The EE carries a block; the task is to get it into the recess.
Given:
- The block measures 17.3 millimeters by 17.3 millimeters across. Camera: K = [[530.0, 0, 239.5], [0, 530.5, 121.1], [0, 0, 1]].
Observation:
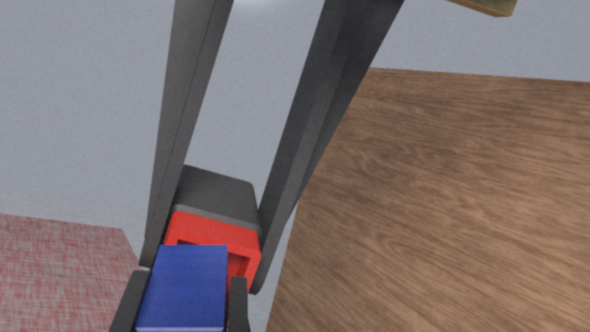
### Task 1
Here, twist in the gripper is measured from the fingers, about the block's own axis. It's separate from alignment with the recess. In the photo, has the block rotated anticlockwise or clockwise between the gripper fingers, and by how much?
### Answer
It has rotated 4° anticlockwise between the fingers.

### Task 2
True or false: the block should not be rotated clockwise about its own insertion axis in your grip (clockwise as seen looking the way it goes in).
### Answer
False

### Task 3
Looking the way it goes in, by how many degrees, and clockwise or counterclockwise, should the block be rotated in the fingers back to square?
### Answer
It should be rotated 4° clockwise back to square.

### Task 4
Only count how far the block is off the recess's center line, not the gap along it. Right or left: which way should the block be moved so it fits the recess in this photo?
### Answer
right

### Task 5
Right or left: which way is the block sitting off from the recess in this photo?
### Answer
left

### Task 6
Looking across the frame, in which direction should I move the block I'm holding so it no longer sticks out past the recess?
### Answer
To the right.

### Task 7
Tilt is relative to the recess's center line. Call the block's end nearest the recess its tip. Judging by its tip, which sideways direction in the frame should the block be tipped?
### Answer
Left

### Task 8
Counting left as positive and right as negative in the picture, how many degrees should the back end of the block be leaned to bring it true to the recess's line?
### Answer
-3°

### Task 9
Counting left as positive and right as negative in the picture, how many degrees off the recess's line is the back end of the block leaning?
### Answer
3°

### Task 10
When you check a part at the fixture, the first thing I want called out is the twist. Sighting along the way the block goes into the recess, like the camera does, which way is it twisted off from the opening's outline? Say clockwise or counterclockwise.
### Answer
counterclockwise

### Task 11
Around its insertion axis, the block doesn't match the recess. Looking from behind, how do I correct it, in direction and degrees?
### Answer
Clockwise by 18°

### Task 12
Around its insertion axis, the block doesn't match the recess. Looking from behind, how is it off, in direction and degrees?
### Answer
Counter-clockwise by 18°

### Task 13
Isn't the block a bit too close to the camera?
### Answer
Yes
